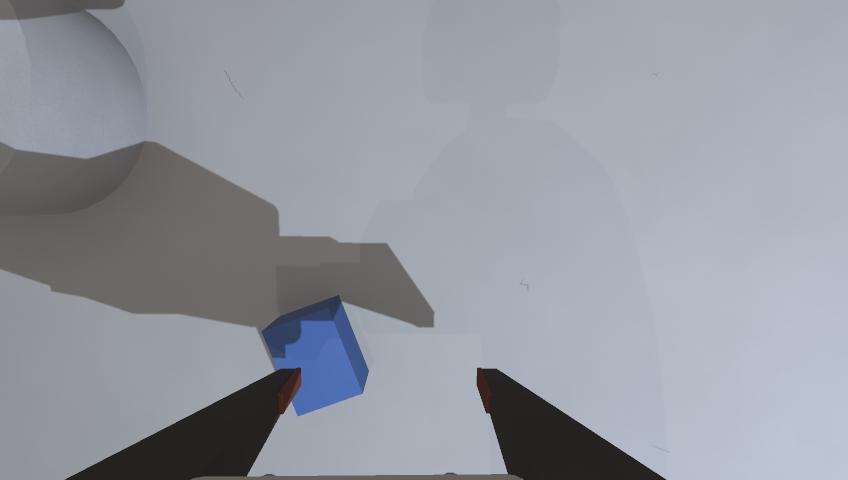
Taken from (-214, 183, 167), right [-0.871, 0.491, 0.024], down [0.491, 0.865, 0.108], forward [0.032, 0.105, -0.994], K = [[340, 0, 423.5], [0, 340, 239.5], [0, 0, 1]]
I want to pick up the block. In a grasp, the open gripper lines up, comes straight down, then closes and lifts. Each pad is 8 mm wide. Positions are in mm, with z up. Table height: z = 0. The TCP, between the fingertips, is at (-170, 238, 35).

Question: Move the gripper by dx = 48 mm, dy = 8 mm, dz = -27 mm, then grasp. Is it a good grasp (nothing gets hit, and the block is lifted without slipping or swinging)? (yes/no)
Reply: no

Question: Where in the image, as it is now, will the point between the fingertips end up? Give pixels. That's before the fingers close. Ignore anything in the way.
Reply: (316, 409)

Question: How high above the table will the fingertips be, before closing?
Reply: 8 mm

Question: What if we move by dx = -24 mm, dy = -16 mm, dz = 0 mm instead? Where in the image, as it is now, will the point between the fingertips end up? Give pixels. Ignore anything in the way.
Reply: (420, 314)
